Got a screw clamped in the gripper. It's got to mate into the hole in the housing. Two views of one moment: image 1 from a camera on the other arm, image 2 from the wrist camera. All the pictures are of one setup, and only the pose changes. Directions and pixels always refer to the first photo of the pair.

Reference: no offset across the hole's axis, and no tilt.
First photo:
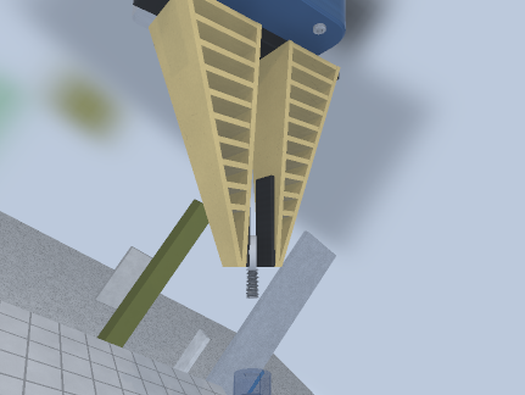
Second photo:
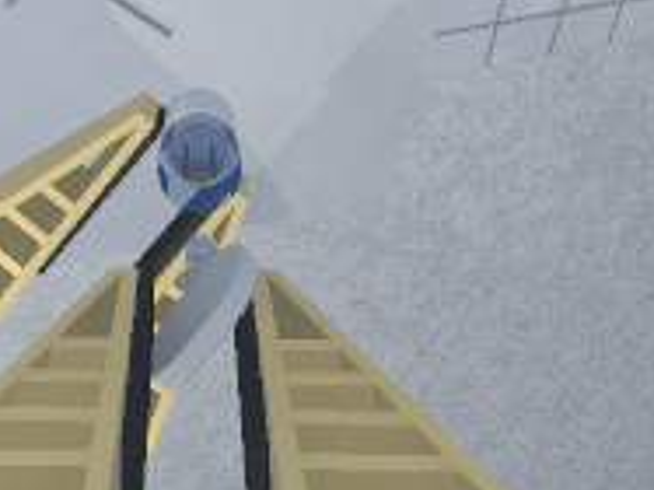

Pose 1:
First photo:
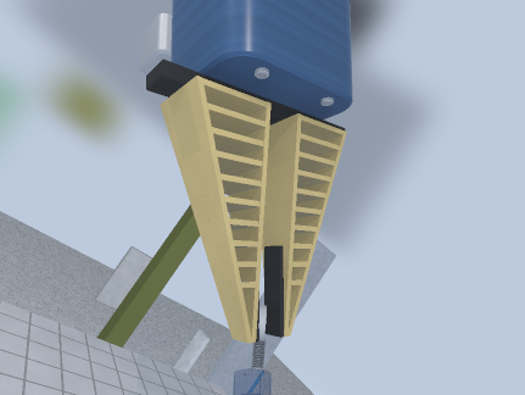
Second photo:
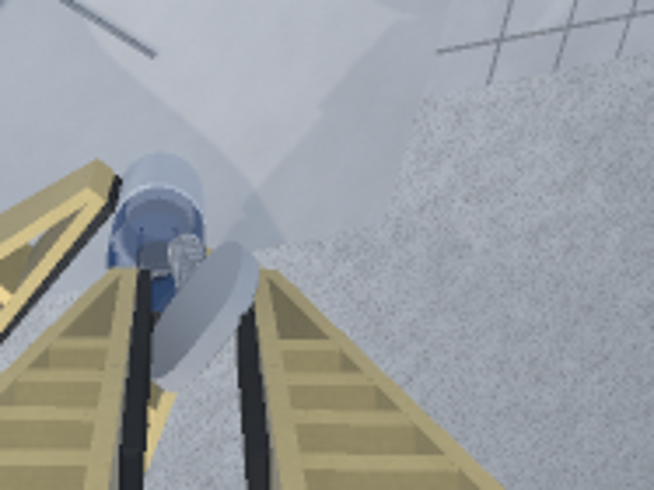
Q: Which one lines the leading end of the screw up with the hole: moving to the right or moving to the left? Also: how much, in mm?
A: Left, 1.9 mm
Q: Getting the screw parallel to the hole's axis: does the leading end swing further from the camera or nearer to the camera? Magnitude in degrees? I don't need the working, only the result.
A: Further, 4°
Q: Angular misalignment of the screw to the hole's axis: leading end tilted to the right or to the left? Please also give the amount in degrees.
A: Left, 6°
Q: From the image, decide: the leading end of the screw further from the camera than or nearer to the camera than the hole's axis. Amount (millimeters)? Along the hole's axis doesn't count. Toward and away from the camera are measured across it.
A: Further, 4.2 mm
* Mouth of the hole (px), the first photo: (252, 373)
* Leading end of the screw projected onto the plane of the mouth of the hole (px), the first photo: (257, 370)
